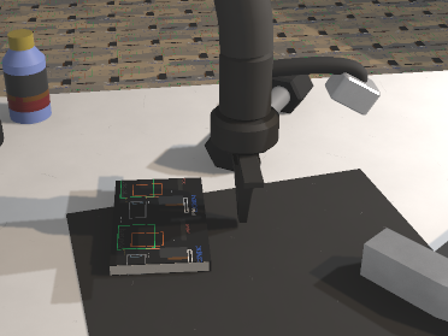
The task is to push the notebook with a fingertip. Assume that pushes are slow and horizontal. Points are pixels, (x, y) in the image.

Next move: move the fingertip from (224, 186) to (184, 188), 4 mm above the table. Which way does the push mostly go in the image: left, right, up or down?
left

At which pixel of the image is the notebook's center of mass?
(159, 222)

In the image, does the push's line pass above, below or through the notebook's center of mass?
Above it

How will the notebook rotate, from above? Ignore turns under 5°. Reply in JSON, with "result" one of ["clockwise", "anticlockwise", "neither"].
{"result": "anticlockwise"}
